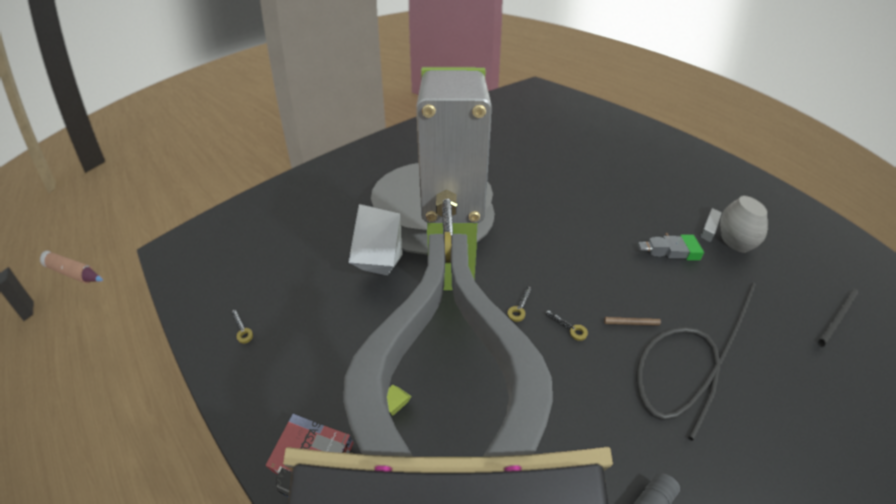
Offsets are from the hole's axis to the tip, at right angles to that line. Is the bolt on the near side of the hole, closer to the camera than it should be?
Yes

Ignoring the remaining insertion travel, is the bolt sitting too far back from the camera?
No.

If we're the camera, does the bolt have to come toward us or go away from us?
away from us

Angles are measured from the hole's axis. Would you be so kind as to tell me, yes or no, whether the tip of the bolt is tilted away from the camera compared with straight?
No

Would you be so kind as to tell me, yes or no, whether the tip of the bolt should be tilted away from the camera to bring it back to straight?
Yes
